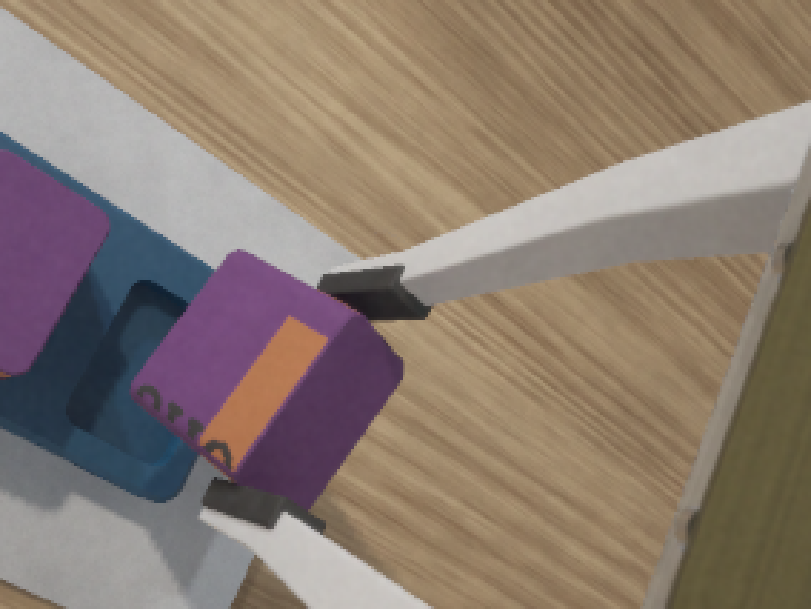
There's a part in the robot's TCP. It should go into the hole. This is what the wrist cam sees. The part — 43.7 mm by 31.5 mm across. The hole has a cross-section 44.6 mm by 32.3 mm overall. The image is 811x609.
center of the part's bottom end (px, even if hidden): (215, 345)
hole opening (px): (151, 372)
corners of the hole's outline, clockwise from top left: (139, 272), (236, 332), (163, 473), (58, 417)
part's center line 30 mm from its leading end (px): (297, 400)
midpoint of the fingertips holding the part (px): (282, 396)
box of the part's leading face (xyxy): [124, 244, 295, 438]
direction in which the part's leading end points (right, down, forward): [-0.66, -0.41, 0.62]
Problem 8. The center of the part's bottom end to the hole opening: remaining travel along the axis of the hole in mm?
Unclear from this far: probably 20 to 44 mm. A closer look would help.
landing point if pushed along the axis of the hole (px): (175, 353)
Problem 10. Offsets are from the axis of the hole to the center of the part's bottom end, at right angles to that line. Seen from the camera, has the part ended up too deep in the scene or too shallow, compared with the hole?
Too deep
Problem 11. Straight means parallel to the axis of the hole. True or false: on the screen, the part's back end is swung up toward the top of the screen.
False
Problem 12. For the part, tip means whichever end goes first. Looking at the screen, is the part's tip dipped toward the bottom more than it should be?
No
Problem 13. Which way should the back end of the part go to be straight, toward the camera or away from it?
Toward the camera, by 17°.
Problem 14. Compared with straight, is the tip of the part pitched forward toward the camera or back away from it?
The tip is pitched forward toward the camera.
